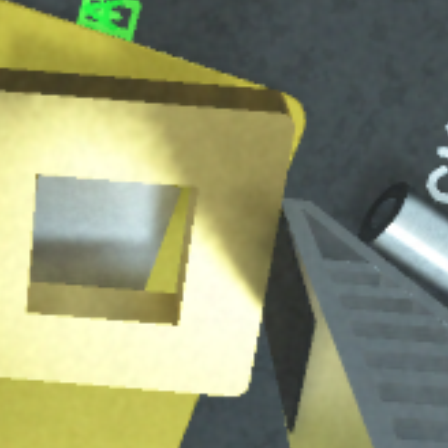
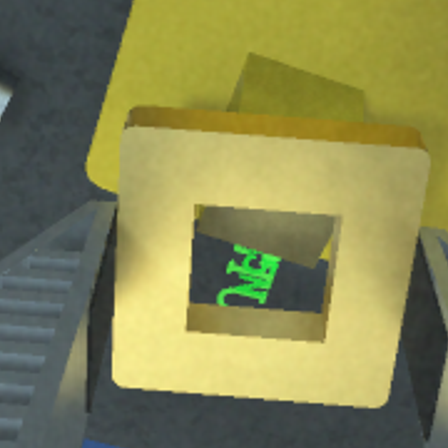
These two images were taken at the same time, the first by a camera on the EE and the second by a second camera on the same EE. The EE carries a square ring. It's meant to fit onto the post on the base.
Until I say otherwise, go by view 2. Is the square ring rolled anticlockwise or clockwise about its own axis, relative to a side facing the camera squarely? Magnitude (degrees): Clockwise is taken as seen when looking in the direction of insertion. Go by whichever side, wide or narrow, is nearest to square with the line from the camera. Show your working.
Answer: Across its leading end, its midline runs from (122, 237) to (401, 259)
Square to the camera, that would run from (122, 250) to (402, 246)
So it's rolled about 6° clockwise
Final answer: clockwise, 6°
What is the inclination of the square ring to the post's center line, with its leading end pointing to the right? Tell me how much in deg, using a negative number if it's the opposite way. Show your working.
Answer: Leading end at (261, 248)
10 mm back along its center line: (261, 276)
If it were straight, that would be at (256, 288)
The difference has a component of 3.7 px to the right
At about 6.43 px/mm, that's 3.7 / 6.43 = 0.6 mm
Its back end leans asin(0.6 / 10) = 3° that way, so its leading end points to the left
Final answer: -3
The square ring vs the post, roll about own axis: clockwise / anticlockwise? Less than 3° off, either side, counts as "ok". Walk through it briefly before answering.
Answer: Across its leading end, its midline runs from (122, 237) to (401, 259)
Matched to the post, that would run from (127, 205) to (391, 289)
So it's rolled about 14° anticlockwise
Final answer: anticlockwise
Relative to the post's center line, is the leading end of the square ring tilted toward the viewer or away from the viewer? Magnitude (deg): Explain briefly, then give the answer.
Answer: If it were straight, the square ring would be seen about 39° from end-on
It's seen about 26° from end-on
Its back end leans 39 - 26 = 13° toward the viewer, so its leading end points away from the viewer
Final answer: away, 13°
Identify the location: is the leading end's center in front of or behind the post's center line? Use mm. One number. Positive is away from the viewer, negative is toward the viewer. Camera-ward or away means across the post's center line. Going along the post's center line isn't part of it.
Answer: 3.6
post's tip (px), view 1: (92, 232)
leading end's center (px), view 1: (109, 222)
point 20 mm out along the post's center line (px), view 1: (102, 265)
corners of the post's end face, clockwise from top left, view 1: (48, 145), (182, 188), (135, 315), (5, 275)
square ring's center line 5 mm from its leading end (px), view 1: (109, 237)
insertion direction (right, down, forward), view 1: [-0.02, -0.28, 0.96]
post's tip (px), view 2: (276, 203)
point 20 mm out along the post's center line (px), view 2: (268, 281)
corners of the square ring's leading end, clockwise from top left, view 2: (127, 103), (424, 126), (380, 377), (117, 355)
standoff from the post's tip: 7.8 mm
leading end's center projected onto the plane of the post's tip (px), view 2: (264, 219)
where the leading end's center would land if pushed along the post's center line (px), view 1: (105, 210)
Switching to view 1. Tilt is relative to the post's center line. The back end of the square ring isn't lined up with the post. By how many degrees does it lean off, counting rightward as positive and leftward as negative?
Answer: -4°
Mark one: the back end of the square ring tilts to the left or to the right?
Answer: left
